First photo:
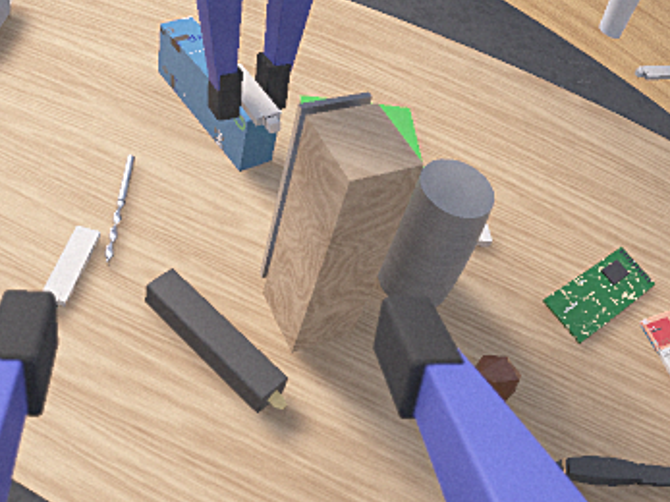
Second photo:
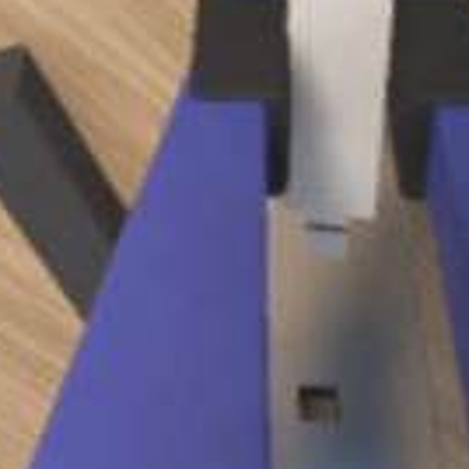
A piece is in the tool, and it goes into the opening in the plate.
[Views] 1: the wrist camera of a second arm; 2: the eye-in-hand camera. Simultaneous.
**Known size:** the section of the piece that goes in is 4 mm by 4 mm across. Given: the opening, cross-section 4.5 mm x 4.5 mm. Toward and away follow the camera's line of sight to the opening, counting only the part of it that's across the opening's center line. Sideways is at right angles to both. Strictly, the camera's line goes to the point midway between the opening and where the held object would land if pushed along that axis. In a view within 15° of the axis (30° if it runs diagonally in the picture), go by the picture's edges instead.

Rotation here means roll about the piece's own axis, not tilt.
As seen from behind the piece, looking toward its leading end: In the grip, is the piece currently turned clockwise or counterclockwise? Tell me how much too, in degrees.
clockwise, 7.8°

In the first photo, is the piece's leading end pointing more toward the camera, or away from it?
toward

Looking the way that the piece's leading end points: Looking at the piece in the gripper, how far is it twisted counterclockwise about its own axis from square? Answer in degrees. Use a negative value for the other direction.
-7.8
